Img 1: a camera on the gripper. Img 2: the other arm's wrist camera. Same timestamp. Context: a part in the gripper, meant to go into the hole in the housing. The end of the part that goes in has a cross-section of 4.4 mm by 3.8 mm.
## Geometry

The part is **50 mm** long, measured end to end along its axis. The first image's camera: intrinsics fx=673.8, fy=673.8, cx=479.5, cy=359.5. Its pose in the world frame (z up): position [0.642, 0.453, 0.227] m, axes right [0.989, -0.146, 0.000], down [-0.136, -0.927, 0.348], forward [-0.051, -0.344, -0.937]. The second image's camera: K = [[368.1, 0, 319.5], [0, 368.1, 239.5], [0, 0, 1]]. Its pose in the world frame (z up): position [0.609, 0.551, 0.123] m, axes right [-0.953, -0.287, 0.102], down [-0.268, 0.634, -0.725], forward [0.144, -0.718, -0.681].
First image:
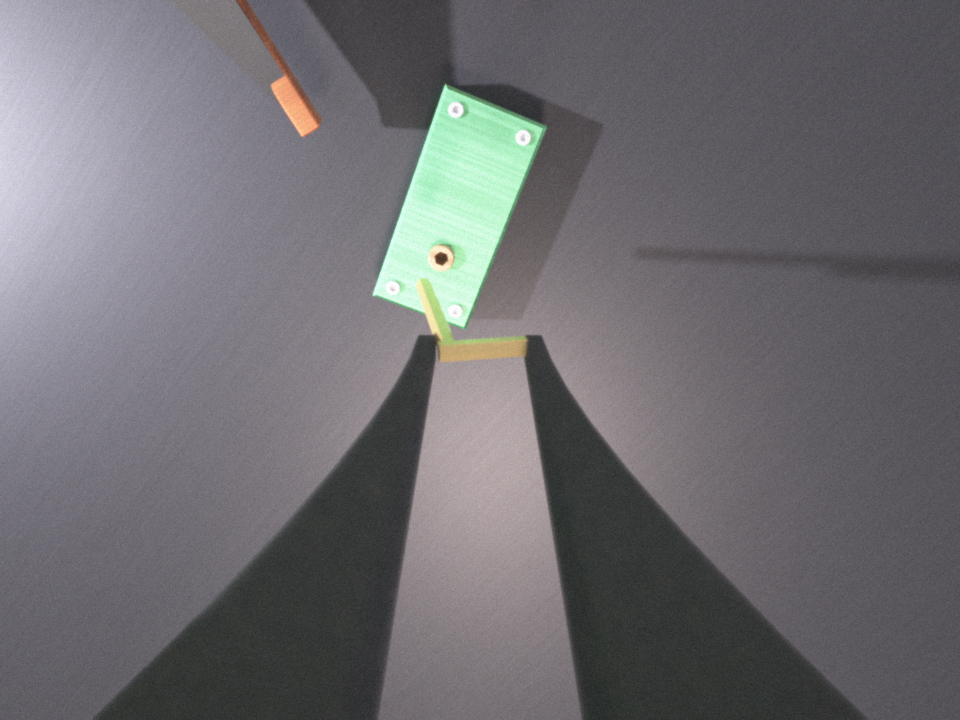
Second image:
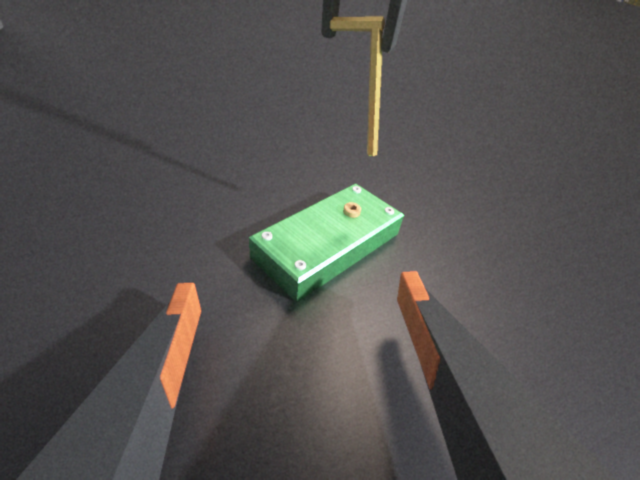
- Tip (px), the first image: (423, 284)
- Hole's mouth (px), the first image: (441, 258)
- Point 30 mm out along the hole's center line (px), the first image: (435, 281)
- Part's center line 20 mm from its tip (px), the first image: (432, 308)
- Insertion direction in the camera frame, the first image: [0.00, -0.35, 0.94]
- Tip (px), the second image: (372, 154)
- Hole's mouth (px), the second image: (352, 207)
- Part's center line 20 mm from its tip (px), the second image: (373, 105)
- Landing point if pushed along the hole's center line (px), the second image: (359, 208)
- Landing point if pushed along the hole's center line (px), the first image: (430, 262)

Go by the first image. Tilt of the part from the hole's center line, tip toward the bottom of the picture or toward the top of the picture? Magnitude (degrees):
3 deg up

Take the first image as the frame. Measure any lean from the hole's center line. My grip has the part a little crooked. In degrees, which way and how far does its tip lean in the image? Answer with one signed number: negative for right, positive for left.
11°

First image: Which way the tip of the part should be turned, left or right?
It should be turned to the right.

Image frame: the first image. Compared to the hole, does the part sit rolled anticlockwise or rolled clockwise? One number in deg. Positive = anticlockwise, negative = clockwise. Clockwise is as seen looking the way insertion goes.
21

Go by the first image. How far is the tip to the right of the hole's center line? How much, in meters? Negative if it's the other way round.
-0.0033

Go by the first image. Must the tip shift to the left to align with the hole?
No

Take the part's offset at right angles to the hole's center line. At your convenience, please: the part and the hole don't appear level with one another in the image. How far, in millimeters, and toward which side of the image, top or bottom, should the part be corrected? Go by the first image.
Toward the top, 1.1 mm

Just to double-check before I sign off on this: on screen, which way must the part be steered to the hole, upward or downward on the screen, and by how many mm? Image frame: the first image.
Upward, 1.1 mm

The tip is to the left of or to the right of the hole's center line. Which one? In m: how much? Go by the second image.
0.0035 m right

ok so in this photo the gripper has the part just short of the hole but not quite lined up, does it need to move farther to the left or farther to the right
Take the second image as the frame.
farther to the left
